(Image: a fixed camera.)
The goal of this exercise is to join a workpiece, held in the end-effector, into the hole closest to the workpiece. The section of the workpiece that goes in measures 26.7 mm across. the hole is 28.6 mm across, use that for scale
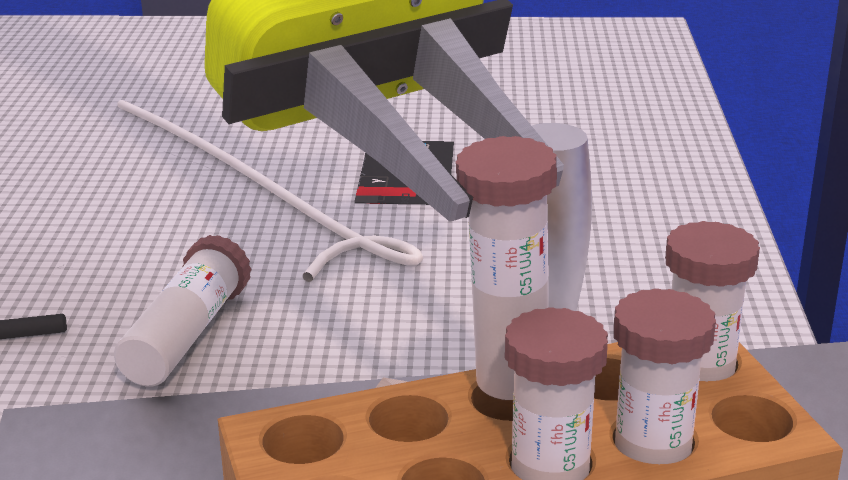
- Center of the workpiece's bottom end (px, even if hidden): (513, 379)
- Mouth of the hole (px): (510, 395)
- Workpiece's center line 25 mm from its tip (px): (511, 323)
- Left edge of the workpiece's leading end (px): (480, 380)
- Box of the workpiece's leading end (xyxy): [480, 360, 545, 400]
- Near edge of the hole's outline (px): (509, 418)
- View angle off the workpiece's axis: 53.1°
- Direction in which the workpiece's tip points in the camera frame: [0.06, 0.86, 0.51]
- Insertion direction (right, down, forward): [0.01, 0.88, 0.48]
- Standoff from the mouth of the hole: 7 mm
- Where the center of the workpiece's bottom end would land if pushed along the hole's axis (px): (512, 395)
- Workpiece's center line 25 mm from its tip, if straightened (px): (514, 321)
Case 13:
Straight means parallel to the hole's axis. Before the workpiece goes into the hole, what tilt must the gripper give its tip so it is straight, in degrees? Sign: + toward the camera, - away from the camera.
+2.3°
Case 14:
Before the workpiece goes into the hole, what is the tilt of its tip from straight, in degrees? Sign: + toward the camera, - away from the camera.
-2.3°
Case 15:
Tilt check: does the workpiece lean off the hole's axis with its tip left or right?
Right
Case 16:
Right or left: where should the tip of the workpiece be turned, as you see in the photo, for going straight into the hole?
left
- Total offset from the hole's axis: 1 mm
